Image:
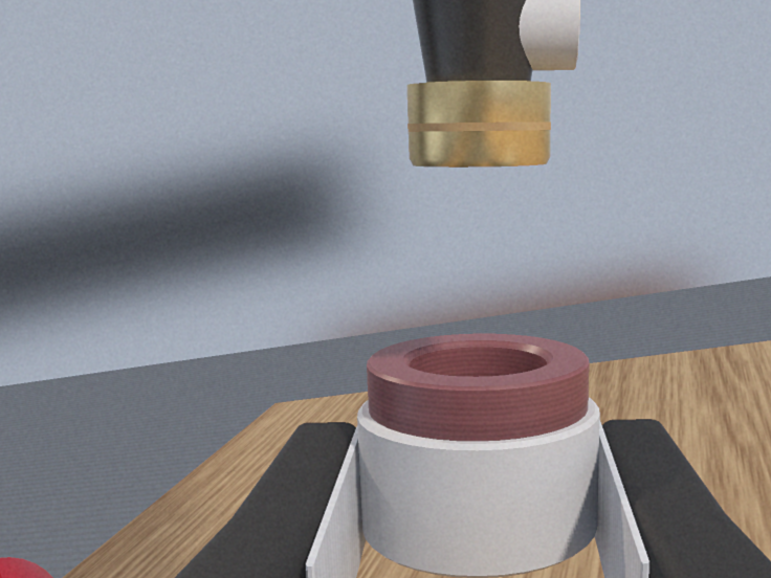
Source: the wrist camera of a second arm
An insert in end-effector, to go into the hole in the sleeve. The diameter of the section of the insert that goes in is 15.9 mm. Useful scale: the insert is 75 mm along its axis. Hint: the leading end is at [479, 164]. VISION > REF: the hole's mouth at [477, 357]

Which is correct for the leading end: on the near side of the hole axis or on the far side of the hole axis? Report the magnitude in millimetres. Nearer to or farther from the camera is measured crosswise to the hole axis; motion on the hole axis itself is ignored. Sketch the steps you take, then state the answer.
Leading end at [479, 164], hole at [477, 357]
Gap along the axis ≈ 25.3 mm
Pushed straight in, it lands at [482, 380]
Its miss has a component of 23.2 px to the near side
Scale that way ≈ 2.01 px/mm
Offset = 23.2 / 2.01 = 11.5 mm
Answer: Near side, 11.5 mm

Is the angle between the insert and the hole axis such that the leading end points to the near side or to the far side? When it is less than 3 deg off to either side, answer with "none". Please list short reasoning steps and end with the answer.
Leading end at [479, 164]
10 mm back along its center line: [478, 71]
If it were straight, that would be at [478, 71]
The difference has a component of 0.0 px to the far side
At about 0.5 px/mm, that's 0.0 / 0.5 = 0.0 mm
Its rear end leans asin(0.0 / 10) = 0° that way
Answer: none

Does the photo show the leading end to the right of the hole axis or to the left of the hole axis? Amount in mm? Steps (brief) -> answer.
Leading end at [479, 164], hole at [477, 357]
Gap along the axis ≈ 25.3 mm
Pushed straight in, it lands at [482, 380]
Its miss has a component of 4.2 px right
Scale that way ≈ 7.95 px/mm
Offset = 4.2 / 7.95 = 0.5 mm
Answer: Right, 0.5 mm
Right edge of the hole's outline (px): [546, 356]
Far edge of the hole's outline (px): [477, 341]
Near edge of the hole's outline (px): [477, 374]
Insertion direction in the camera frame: [0.01, 0.97, 0.25]
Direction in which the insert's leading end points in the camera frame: [0.01, 0.97, 0.25]
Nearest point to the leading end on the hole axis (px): [475, 160]
